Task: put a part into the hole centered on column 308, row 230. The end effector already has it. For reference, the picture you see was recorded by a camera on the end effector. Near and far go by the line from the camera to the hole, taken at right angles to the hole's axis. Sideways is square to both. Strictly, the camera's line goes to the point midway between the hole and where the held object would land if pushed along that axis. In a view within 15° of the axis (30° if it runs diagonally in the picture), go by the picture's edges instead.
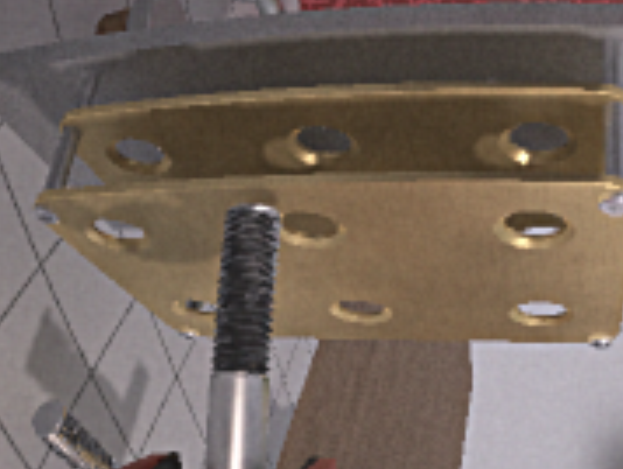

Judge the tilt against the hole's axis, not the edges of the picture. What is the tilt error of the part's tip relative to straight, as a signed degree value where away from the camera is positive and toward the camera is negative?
-6°
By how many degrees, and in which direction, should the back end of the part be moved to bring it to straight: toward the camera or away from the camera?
6°, toward the camera
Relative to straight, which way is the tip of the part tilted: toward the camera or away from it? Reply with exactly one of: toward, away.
toward
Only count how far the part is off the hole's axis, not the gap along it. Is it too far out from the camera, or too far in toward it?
Too far in toward the camera, 13.1 mm.
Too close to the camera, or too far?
Too close.
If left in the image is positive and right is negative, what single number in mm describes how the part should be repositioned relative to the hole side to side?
-11.9 mm
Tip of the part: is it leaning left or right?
Left.
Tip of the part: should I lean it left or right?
Right.
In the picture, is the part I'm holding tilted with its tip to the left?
Yes
